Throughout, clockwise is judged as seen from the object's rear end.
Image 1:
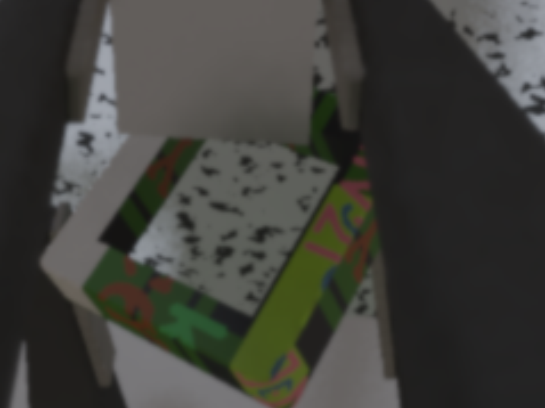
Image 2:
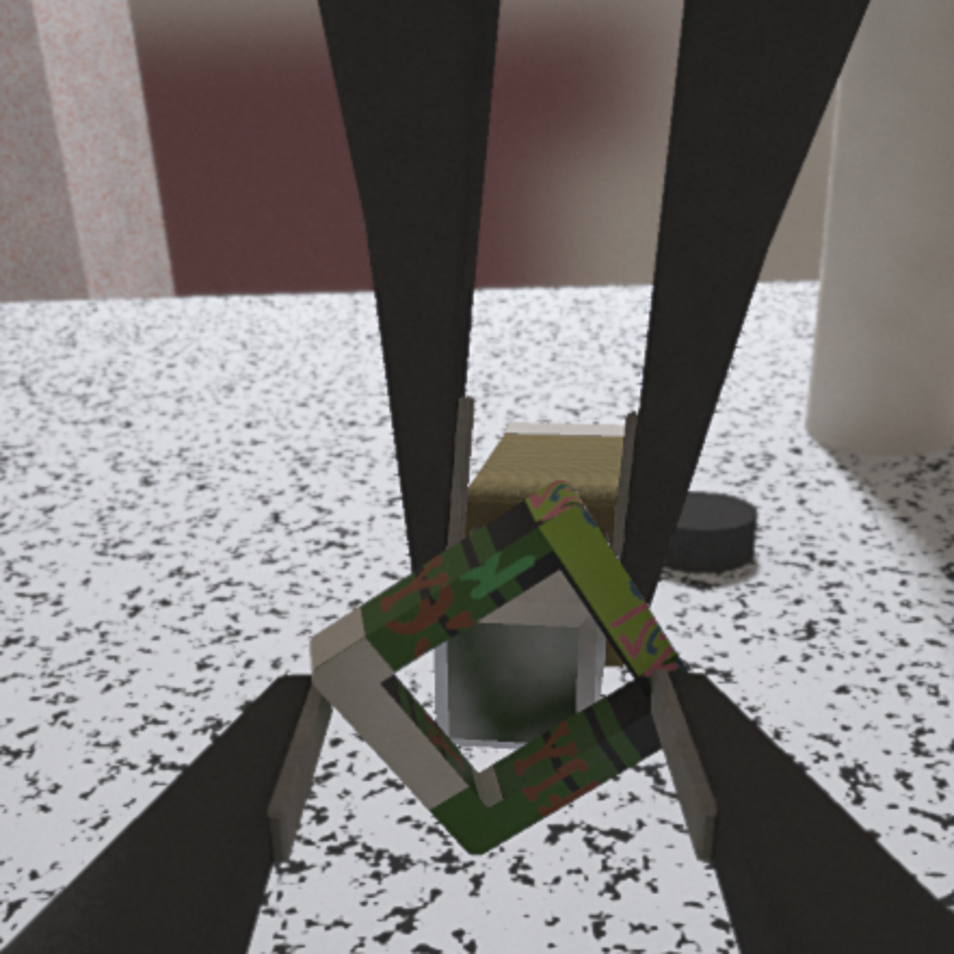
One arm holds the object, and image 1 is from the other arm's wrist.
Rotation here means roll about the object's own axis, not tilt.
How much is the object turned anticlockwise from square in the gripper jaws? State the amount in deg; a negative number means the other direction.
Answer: 31

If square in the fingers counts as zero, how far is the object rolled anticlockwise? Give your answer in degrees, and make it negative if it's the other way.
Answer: 31
